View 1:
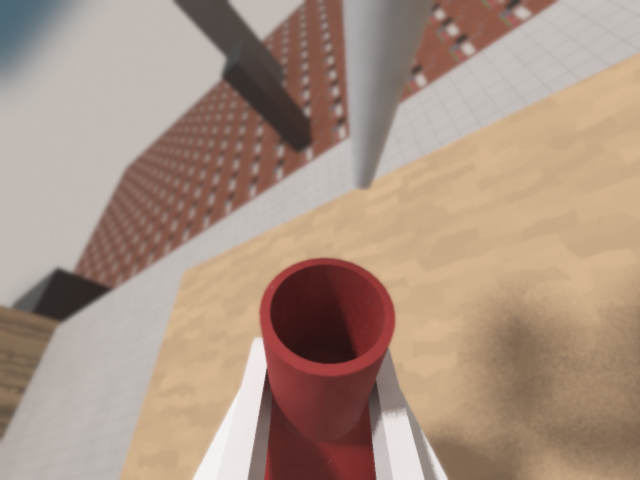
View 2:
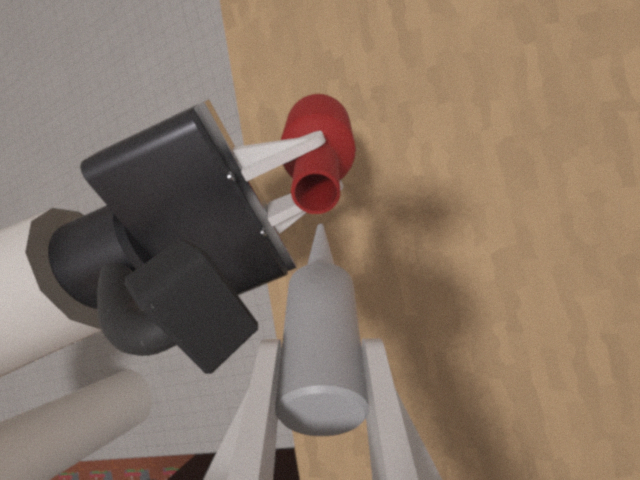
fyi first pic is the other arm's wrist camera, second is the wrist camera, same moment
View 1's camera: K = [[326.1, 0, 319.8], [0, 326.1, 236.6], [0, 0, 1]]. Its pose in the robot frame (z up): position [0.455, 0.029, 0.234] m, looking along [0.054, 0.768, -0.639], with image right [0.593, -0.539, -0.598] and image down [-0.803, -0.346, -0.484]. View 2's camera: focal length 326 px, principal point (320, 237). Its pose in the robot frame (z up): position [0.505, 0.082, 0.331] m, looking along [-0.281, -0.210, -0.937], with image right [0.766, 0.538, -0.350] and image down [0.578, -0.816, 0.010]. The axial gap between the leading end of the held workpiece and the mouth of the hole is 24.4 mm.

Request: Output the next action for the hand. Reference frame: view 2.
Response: It's lined up and straight, so slide it straight in.

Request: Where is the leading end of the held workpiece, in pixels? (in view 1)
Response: (361, 184)

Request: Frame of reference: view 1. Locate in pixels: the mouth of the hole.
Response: (327, 308)

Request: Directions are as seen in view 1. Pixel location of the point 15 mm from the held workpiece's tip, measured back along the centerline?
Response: (381, 41)

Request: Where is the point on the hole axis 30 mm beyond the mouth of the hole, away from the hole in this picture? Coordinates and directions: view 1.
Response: (344, 146)

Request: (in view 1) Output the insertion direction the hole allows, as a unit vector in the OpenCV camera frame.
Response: [-0.04, 0.71, 0.70]

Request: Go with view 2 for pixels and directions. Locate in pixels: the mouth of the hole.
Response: (315, 193)

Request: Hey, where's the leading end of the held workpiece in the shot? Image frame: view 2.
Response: (320, 226)

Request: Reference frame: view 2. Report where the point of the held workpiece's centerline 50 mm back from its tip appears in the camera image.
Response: (321, 326)

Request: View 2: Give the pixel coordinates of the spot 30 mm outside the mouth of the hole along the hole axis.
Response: (314, 230)

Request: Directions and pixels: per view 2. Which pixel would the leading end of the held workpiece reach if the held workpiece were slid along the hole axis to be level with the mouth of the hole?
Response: (320, 196)

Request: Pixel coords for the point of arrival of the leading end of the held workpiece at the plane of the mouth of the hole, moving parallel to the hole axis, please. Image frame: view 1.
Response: (343, 300)

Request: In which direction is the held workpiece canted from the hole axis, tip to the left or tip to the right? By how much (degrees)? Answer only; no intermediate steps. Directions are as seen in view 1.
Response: right, 1°
